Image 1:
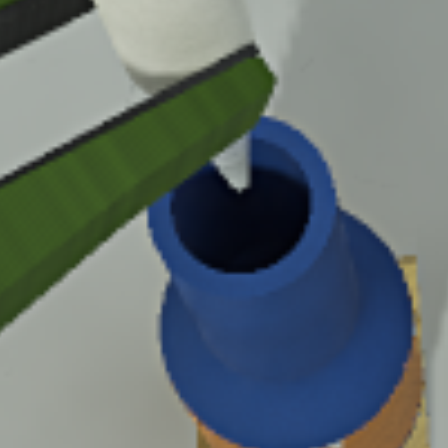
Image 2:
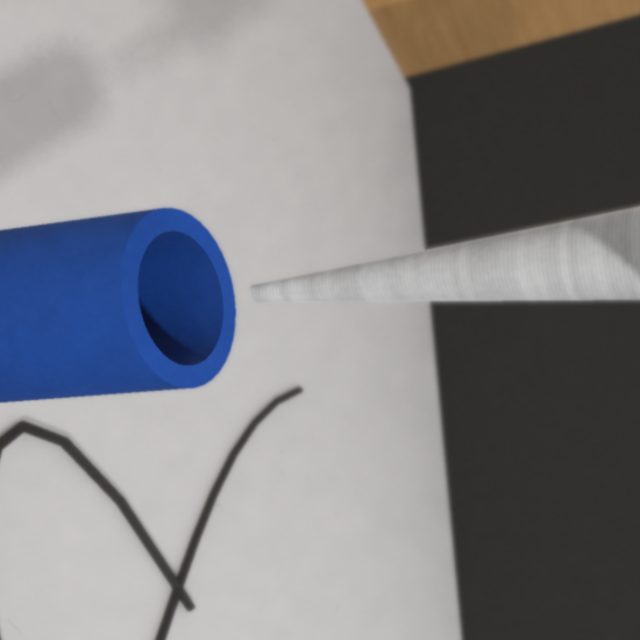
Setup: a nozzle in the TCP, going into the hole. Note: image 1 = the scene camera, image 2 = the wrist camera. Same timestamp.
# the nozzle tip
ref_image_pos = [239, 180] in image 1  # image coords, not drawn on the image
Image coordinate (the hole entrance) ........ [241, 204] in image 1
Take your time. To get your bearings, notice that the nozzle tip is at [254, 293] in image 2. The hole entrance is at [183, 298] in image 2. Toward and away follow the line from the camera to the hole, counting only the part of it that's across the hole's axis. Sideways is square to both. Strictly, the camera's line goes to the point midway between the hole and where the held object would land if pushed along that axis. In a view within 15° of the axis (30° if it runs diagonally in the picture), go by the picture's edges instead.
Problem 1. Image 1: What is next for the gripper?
It's lined up and straight, so slide it straight in.
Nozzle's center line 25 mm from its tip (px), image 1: [218, 122]
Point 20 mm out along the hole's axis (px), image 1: [225, 161]
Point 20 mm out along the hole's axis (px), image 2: [323, 283]
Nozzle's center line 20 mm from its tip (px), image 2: [400, 278]
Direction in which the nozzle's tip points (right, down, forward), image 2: [-0.95, 0.06, 0.29]
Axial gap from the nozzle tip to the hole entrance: 10 mm
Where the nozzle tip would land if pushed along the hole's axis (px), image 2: [187, 300]
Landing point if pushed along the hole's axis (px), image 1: [247, 200]
